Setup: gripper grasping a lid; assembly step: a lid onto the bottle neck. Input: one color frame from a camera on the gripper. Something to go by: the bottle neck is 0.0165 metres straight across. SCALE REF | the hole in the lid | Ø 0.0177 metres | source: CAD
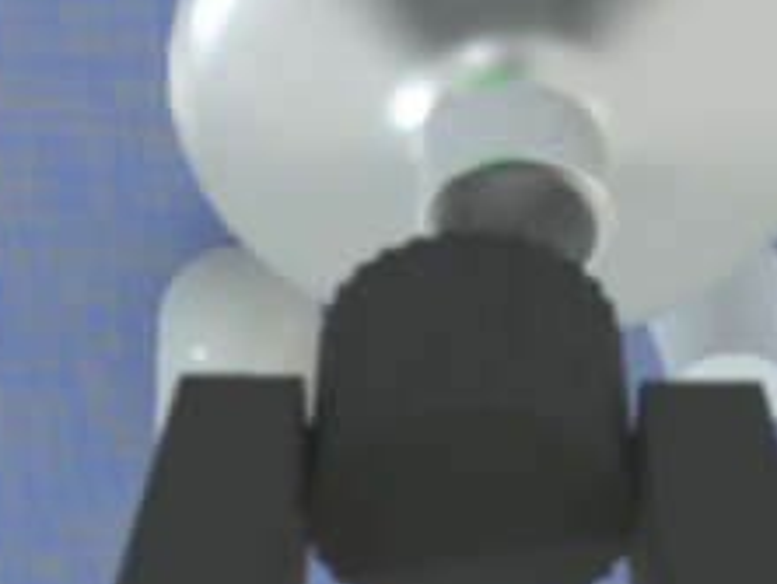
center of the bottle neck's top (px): (516, 234)
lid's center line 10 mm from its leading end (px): (471, 442)
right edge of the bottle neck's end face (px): (616, 232)
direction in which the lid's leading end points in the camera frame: [-0.02, -0.63, 0.77]

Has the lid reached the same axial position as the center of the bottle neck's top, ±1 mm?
no
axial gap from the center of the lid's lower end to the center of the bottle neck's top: 13.6 mm
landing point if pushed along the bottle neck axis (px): (470, 226)
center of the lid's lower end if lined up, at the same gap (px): (520, 351)

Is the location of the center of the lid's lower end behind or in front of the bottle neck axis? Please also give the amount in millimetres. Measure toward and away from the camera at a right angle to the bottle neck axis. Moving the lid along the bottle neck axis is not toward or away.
in front, 1.0 mm
